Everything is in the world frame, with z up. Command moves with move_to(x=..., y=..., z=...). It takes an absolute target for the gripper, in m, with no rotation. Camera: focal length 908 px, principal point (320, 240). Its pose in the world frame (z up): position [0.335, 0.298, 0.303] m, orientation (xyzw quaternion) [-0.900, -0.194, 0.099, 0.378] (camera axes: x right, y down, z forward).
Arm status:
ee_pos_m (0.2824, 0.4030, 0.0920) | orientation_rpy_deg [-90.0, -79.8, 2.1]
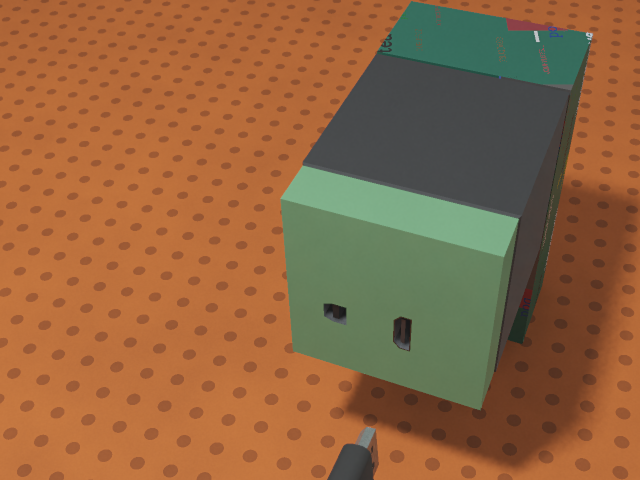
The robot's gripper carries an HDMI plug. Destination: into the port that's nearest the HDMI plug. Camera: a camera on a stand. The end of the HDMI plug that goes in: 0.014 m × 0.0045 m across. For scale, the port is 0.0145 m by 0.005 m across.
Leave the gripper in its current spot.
move_to(x=0.2824, y=0.4030, z=0.0920)
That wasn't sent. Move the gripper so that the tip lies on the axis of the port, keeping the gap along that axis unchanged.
move_to(x=0.2771, y=0.4028, z=0.0908)
